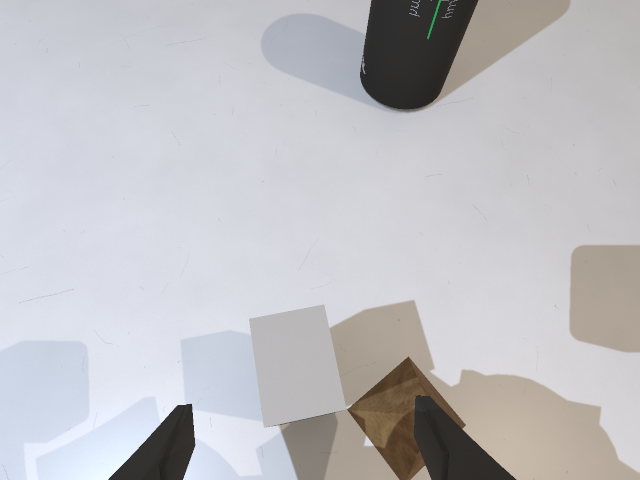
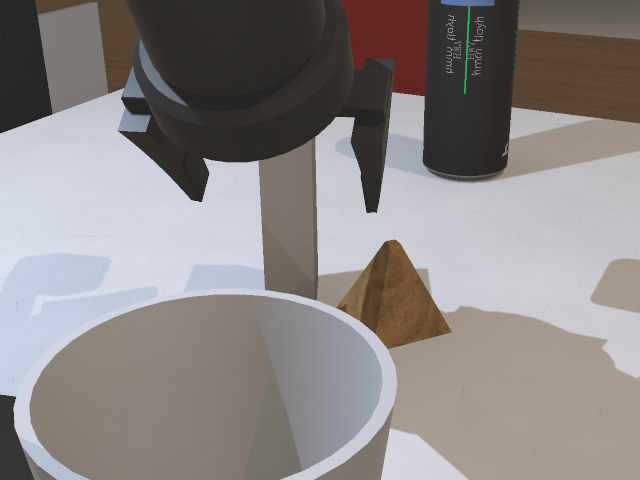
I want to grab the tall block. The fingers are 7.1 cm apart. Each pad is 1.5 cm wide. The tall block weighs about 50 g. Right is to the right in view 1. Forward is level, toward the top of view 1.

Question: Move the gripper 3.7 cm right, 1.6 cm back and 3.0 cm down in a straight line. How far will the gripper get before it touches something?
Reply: All the way
